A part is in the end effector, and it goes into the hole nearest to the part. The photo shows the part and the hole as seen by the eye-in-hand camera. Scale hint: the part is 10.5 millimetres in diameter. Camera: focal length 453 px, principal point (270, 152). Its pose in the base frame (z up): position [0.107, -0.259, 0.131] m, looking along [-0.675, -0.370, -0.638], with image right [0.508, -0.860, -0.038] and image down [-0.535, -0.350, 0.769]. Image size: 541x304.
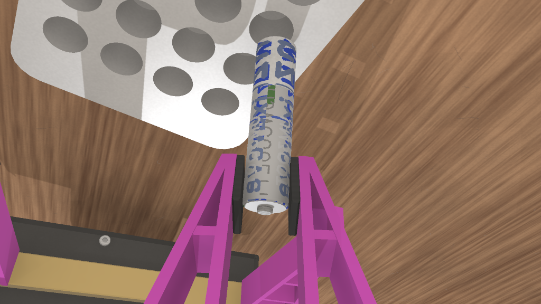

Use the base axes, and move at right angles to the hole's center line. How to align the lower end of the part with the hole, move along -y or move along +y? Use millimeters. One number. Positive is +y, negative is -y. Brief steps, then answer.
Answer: Move right ≈ -1.6 mm, along [0.47, -0.88, 0.00]
Move farther from the camera ≈ -3.5 mm, along [-0.88, -0.47, 0.00]
y: -1.6 × -0.88 + -3.5 × -0.47 = 3.1 mm
Answer: +3.1
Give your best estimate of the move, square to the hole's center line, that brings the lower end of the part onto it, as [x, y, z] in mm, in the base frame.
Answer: [2.3, 3.1, 0.0]
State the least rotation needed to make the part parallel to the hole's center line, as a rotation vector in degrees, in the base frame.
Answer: [-7, 15, 0]
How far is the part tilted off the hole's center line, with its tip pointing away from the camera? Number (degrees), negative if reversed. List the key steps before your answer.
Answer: Tip at (276, 47)
30 mm back along its center line: (269, 151)
If it were straight, that would be at (272, 131)
The difference has a component of 23.6 px farther from the camera
At about 2.85 px/mm, that's 23.6 / 2.85 = 8.3 mm
Its tail end leans asin(8.3 / 30) = 16° that way, so its tip points closer to the camera
Answer: -16
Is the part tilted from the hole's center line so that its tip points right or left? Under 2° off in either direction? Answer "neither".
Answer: neither
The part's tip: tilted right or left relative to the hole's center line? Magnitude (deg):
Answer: right, 1°
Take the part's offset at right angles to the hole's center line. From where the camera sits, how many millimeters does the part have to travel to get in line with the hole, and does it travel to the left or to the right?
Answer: 1.6 mm, to the left
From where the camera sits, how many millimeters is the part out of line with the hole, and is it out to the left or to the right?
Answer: 1.6 mm, to the right
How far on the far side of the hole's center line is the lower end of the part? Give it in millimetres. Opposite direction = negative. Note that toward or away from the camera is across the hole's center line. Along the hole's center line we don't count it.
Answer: +3.5
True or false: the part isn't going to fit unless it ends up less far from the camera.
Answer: True
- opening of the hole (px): (271, 30)
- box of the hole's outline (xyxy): [249, 10, 293, 48]
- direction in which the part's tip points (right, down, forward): [0.06, -0.91, 0.40]
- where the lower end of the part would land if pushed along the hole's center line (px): (276, 41)
